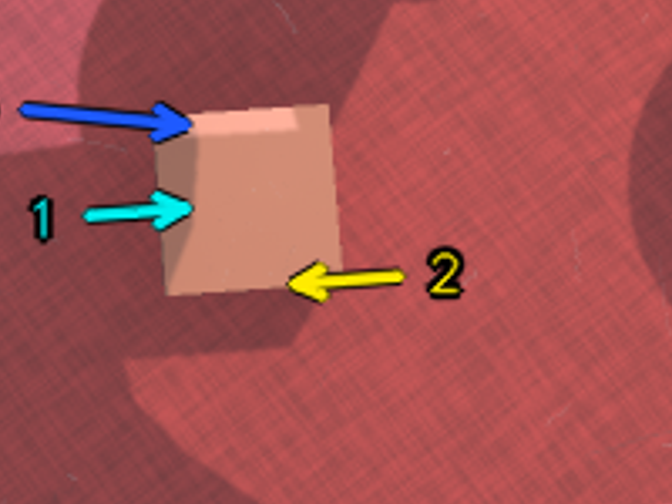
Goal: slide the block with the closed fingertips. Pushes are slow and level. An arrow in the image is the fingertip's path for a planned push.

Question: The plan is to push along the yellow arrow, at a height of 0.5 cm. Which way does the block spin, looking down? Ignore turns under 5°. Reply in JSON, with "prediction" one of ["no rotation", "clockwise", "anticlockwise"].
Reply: {"prediction": "clockwise"}
